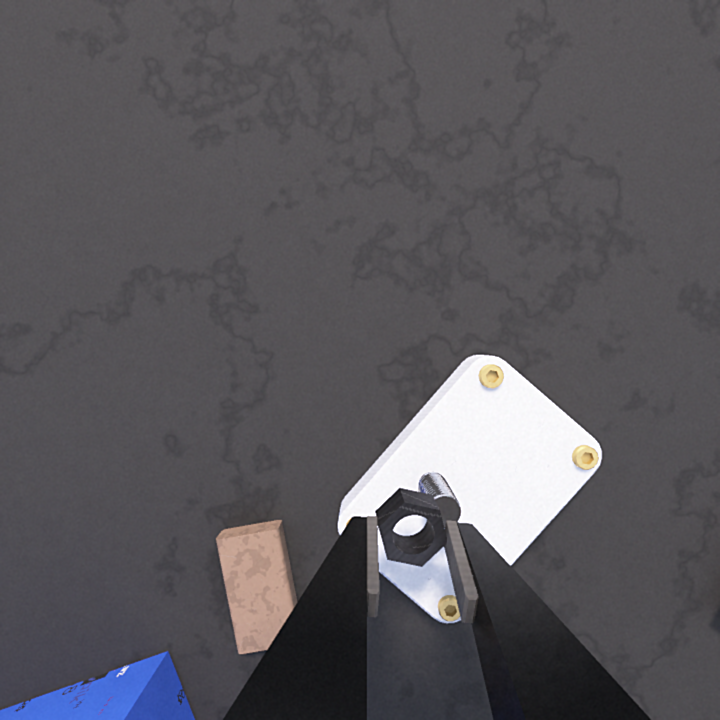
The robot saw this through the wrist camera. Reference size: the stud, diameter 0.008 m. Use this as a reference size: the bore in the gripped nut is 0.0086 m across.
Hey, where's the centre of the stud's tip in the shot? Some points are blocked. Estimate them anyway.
(444, 511)

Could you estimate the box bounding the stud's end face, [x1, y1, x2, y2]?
[427, 495, 461, 528]

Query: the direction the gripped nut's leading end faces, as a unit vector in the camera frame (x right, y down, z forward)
[-0.07, -0.17, 0.98]

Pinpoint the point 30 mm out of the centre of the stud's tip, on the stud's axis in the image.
(479, 586)

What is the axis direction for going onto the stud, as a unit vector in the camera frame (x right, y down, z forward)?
[0.01, -0.04, 1.00]

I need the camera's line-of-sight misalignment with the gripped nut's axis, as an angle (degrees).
31°

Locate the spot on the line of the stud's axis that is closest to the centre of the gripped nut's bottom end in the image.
(447, 519)

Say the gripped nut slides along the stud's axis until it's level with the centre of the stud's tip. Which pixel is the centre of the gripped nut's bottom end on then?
(405, 510)

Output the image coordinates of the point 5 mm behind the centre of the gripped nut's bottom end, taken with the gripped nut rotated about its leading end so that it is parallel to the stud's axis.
(409, 527)

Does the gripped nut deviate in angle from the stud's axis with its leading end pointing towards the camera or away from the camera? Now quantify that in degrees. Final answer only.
Towards, 9°

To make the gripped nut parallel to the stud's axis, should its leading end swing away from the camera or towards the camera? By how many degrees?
Away, 9°

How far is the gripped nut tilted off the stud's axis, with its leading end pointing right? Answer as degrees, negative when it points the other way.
-2

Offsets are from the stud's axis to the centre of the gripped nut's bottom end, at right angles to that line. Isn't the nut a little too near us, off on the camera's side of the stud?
Yes

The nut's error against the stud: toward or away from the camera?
Toward

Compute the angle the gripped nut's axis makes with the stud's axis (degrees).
9°
